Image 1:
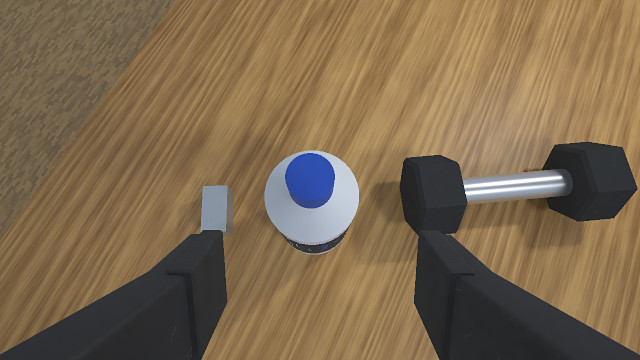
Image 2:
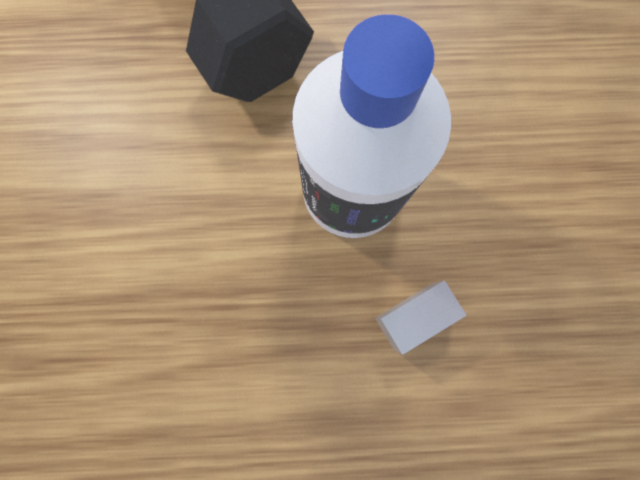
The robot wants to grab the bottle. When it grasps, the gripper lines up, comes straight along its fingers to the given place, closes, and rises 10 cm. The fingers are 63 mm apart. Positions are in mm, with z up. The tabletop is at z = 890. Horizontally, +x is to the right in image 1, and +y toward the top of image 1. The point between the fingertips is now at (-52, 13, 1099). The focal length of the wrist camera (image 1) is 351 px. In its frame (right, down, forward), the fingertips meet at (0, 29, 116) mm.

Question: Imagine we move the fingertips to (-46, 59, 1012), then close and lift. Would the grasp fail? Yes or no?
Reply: No

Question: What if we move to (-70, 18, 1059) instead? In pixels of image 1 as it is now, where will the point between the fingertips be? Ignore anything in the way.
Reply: (280, 260)

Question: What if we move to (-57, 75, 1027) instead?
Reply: (311, 162)

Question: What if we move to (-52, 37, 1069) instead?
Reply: (320, 213)

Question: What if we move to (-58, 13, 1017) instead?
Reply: (310, 274)

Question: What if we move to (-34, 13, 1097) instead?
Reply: (375, 267)

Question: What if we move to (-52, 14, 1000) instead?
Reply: (320, 272)

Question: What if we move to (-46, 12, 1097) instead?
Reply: (339, 270)

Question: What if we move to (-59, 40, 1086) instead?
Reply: (303, 198)
